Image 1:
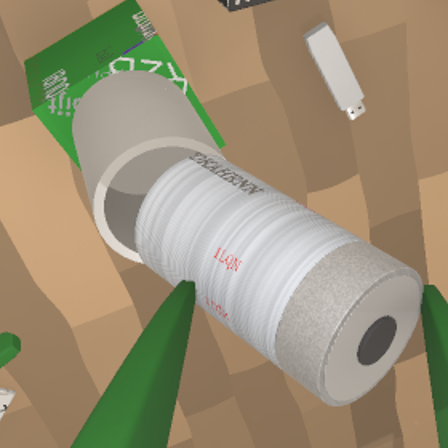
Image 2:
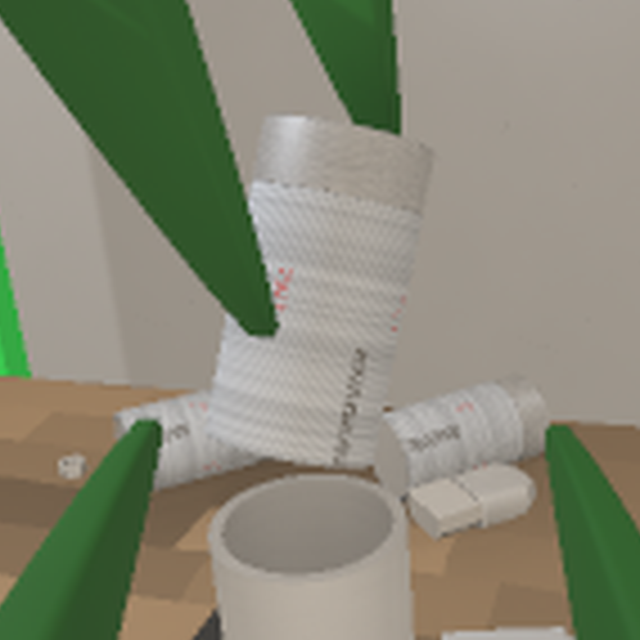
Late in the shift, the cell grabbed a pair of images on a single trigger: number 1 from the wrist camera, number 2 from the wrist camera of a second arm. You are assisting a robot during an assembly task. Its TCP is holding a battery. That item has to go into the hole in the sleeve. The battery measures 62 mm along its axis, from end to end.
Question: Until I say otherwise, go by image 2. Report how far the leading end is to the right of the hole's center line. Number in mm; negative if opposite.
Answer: -2
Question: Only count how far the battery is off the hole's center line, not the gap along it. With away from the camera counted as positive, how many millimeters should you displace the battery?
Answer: -5 mm
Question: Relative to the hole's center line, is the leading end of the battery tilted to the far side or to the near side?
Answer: near side
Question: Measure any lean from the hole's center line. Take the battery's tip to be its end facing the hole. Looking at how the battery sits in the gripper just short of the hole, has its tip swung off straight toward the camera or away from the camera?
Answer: Its tip has swung 19° toward the camera.
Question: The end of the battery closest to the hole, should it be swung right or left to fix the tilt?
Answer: It should be swung right.
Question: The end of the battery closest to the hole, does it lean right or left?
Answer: It leans left.
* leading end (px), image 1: (189, 215)
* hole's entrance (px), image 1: (168, 204)
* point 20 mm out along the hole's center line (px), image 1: (185, 242)
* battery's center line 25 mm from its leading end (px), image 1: (257, 260)
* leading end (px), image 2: (289, 447)
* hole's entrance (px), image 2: (307, 524)
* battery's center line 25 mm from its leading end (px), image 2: (313, 321)
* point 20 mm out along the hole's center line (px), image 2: (298, 434)
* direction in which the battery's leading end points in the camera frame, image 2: [-0.19, 0.98, 0.09]
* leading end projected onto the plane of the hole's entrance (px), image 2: (296, 512)
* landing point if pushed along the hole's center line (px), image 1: (177, 188)
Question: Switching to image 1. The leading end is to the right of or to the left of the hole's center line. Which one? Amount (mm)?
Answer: 4 mm right
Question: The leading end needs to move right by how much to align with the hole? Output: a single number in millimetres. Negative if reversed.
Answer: -4
